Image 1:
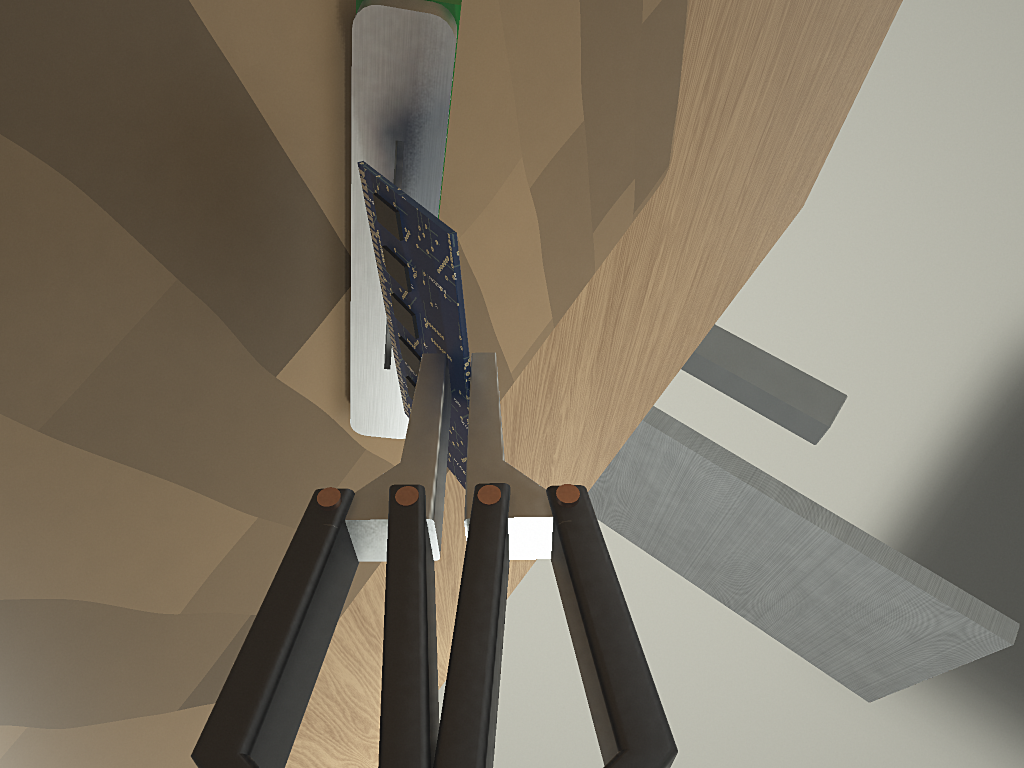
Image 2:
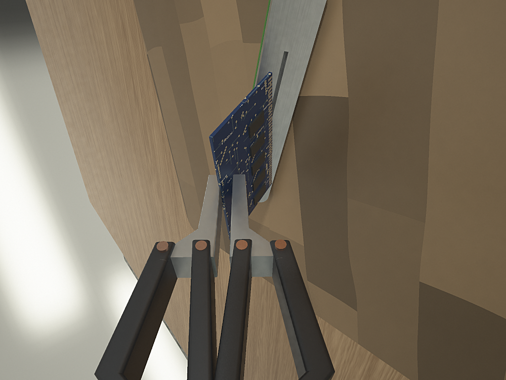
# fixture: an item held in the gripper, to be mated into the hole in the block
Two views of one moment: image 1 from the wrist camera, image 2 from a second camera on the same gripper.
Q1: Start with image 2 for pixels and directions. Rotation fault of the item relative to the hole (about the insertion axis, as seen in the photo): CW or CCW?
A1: CCW

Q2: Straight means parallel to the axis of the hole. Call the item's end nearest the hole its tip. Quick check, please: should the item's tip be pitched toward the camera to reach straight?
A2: No

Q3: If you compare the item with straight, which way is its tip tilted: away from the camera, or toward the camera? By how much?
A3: Toward the camera, 4.5 degrees

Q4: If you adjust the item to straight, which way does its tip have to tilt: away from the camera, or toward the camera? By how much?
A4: Away from the camera, 4.5 degrees

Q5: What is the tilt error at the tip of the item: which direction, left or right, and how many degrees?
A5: Right, 32.0°

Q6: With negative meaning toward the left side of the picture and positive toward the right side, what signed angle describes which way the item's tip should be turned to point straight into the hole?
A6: -32.0°
